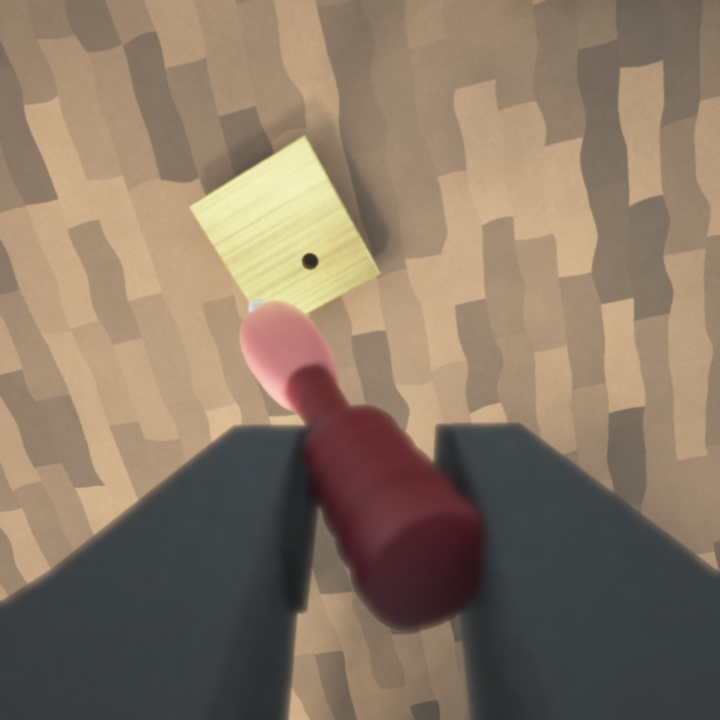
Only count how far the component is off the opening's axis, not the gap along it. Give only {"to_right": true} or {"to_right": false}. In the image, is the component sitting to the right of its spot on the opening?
{"to_right": false}

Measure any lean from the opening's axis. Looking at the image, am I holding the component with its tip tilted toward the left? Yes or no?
Yes

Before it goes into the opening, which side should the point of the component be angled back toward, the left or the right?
It should be angled back toward the right.

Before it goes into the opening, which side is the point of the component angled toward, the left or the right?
It's angled toward the left.

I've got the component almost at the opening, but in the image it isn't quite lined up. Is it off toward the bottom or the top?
bottom

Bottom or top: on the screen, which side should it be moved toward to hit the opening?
top

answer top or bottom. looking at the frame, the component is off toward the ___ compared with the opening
bottom
